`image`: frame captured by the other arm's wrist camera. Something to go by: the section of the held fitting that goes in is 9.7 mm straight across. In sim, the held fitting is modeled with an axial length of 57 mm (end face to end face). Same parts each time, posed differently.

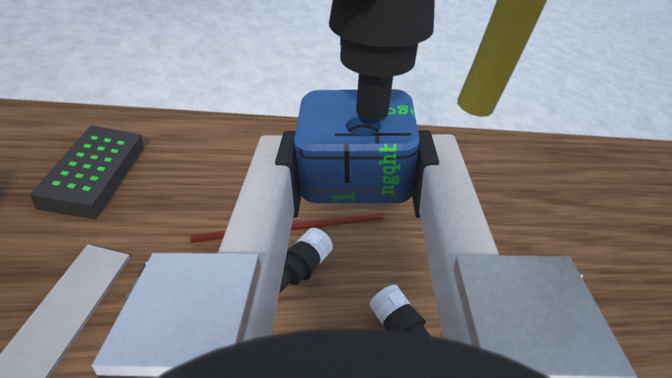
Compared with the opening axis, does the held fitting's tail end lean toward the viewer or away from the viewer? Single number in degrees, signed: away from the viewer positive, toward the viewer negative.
1
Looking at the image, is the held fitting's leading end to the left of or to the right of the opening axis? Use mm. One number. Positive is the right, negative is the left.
3
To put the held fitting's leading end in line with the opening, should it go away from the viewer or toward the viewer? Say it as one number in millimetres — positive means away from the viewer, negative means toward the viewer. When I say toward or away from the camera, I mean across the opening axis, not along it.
-4
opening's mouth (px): (363, 125)
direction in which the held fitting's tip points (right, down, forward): [-0.03, 0.75, 0.67]
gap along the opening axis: 2 mm

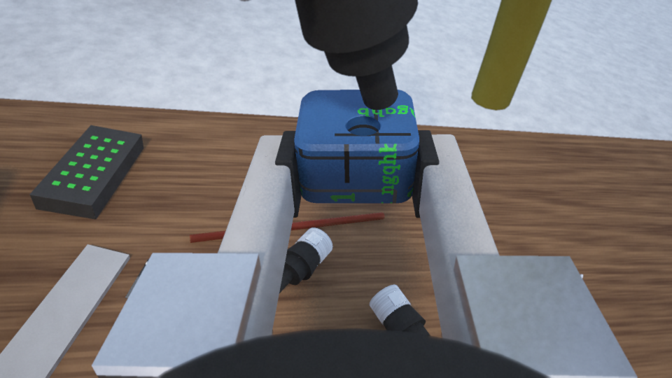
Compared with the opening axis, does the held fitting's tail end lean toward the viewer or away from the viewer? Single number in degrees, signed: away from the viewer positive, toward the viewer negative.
-11
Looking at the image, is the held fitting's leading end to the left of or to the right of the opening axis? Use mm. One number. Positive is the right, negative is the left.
5
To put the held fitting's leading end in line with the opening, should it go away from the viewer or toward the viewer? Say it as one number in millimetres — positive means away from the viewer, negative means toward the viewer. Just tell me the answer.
2
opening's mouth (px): (363, 125)
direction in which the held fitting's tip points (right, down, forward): [0.28, 0.57, 0.77]
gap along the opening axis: 10 mm

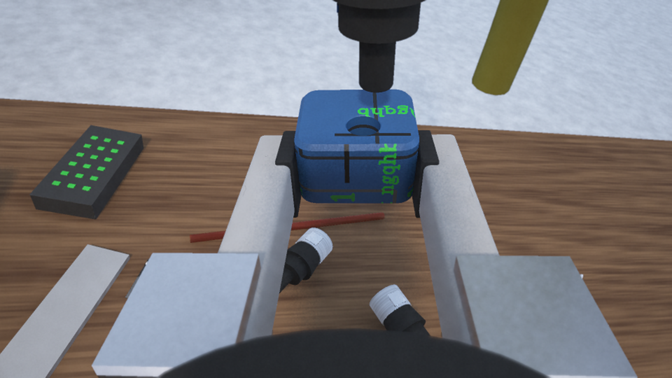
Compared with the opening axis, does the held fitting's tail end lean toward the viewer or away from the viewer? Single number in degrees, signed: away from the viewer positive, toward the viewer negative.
0
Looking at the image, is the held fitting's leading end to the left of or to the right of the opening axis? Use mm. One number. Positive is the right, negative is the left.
3
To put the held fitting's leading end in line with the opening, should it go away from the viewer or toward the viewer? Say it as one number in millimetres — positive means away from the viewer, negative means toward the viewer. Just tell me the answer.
-4
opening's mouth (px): (363, 125)
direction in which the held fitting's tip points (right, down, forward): [0.03, 0.73, 0.68]
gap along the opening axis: 11 mm

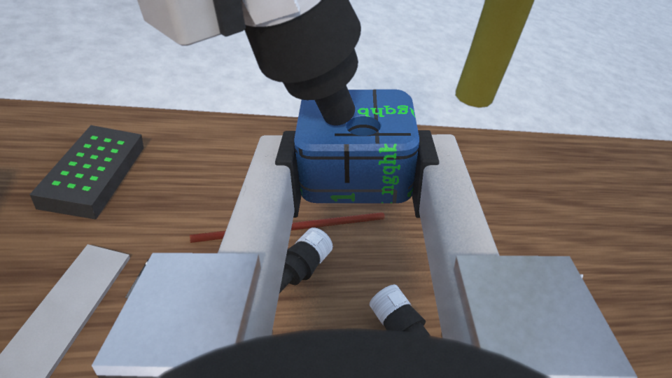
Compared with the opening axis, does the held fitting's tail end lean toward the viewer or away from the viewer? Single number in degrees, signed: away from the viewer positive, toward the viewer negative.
-13
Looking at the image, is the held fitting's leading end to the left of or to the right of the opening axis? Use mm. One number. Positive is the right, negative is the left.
-7
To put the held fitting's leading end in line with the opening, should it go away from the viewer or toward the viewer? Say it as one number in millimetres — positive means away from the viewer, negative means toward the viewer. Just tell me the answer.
-2
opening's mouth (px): (363, 125)
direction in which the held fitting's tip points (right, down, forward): [0.31, 0.53, 0.79]
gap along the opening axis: 3 mm

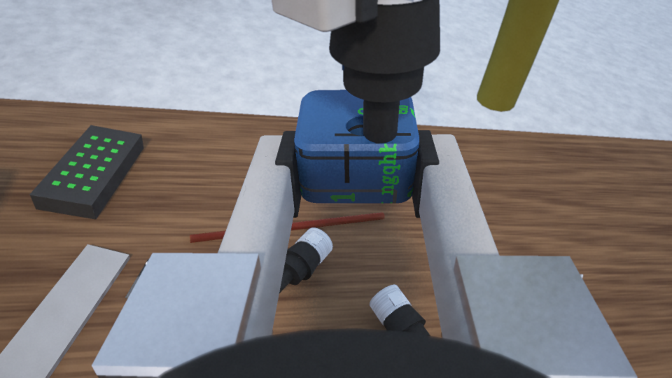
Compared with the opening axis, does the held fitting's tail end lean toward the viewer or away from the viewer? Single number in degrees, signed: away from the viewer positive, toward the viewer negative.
0
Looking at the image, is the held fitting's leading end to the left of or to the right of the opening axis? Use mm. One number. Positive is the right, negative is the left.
5
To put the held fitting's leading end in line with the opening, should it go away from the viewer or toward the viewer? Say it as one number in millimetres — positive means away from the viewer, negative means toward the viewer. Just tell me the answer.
4
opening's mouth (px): (363, 125)
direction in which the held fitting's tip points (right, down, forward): [0.03, 0.73, 0.68]
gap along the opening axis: 0 mm

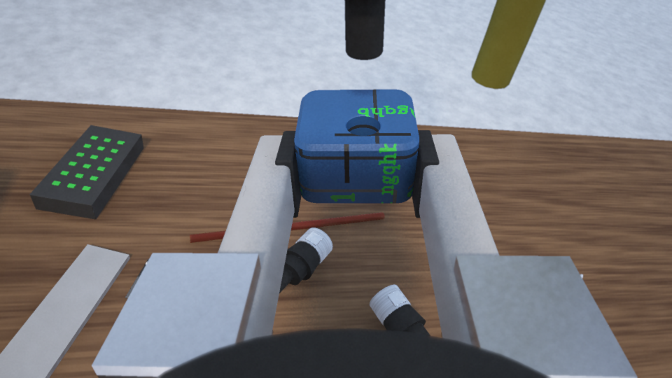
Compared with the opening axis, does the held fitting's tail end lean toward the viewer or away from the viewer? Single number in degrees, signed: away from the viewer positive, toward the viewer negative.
0
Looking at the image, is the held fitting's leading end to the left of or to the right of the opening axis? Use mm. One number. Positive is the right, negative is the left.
0
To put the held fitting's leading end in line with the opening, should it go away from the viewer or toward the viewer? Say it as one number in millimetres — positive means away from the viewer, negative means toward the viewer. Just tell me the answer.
0
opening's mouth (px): (363, 125)
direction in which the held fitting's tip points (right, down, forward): [0.03, 0.73, 0.68]
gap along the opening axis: 23 mm

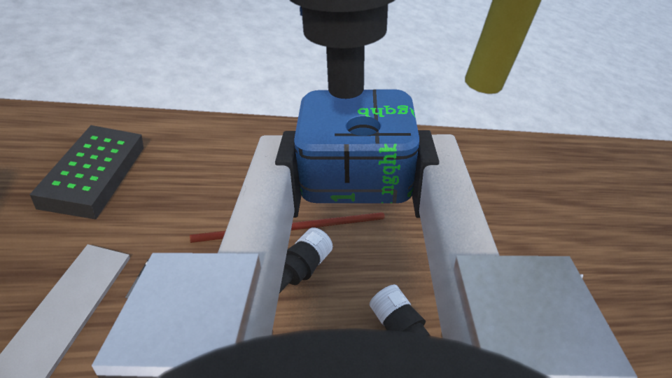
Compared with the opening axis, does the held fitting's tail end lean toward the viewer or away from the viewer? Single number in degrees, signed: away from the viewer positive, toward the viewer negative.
0
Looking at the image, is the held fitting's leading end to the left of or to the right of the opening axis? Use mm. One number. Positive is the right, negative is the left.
-5
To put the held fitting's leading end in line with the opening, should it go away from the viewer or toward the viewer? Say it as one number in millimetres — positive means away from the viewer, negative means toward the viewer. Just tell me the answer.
2
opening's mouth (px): (363, 125)
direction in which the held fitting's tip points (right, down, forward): [0.03, 0.73, 0.68]
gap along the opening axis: 13 mm

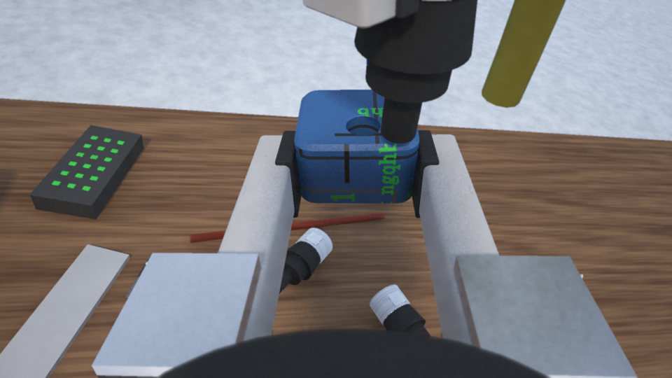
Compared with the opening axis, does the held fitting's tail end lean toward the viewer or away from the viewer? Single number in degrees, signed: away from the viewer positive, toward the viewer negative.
-2
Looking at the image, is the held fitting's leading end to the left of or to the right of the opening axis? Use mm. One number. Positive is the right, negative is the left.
10
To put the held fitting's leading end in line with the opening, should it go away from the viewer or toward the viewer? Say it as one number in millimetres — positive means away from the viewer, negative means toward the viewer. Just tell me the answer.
8
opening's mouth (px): (363, 125)
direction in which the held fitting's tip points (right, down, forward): [-0.03, 0.70, 0.71]
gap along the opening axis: 3 mm
